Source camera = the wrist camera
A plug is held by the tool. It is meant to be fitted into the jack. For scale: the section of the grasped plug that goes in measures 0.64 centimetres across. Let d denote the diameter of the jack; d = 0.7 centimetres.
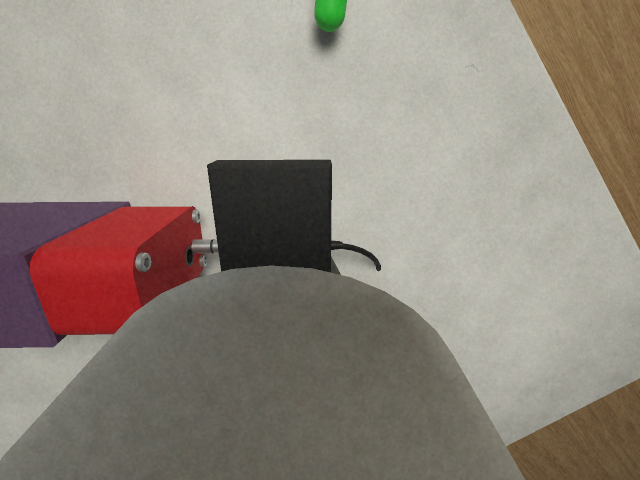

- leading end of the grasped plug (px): (192, 246)
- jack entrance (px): (189, 256)
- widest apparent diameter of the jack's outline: 15 px
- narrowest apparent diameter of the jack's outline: 6 px
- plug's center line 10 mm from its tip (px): (214, 246)
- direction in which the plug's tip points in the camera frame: [-1.00, 0.01, -0.01]
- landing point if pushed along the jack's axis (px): (187, 246)
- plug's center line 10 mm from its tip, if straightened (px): (214, 246)

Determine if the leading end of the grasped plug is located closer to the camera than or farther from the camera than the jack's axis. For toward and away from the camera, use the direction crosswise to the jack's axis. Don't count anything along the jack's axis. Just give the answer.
closer

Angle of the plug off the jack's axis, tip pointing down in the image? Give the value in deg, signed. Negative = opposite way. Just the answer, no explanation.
0

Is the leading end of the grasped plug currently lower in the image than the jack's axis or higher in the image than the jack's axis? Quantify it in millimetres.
higher, 4.4 mm

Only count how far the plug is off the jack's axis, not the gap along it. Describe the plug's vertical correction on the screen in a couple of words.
Move it down
